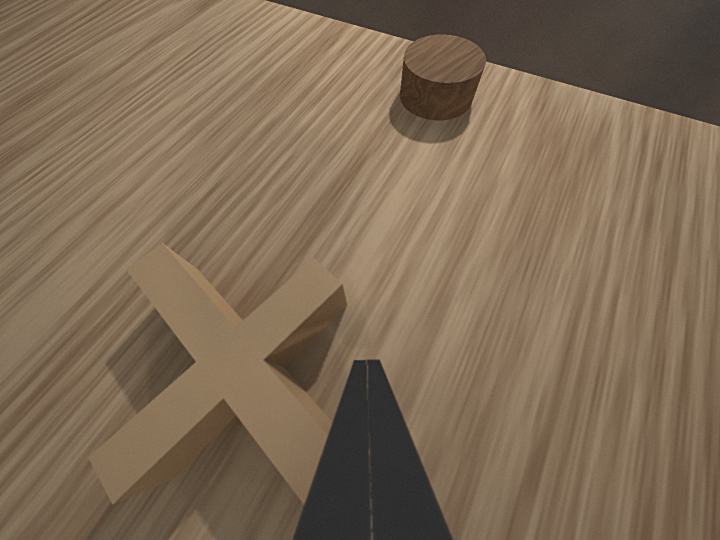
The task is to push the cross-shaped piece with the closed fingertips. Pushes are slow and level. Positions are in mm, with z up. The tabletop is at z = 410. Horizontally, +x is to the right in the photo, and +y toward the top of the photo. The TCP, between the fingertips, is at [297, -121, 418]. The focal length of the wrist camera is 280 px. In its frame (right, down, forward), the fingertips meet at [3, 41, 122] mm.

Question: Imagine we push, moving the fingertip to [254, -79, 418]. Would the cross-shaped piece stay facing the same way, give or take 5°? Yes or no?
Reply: No
